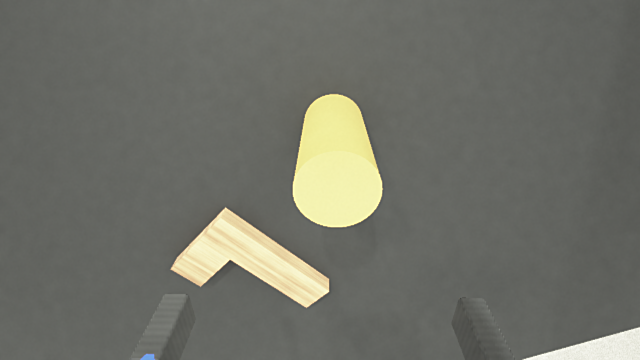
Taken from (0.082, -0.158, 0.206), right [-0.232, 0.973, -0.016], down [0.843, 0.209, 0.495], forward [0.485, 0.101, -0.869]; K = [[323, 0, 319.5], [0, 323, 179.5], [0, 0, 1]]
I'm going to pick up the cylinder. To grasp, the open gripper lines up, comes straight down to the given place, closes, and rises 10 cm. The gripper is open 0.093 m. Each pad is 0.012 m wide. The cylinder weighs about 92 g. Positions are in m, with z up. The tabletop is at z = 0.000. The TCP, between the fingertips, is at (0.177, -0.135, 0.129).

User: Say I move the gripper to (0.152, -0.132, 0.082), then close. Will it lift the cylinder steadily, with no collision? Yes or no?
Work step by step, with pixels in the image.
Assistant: Open fingertips: (239, 185) and (448, 187)
Their height above the table: 0.082 m
Way in: clear.
The fingers overlap it by 0.004 m from their tips.
Width at the pads: 0.038 m
Once gripped, the pads press on it head-on.
Weight: about 92 g
Center of mass: (334, 150), 0.001 m horizontally from the middle of where it's gripped
The pads can hold that.
Answer: Yes
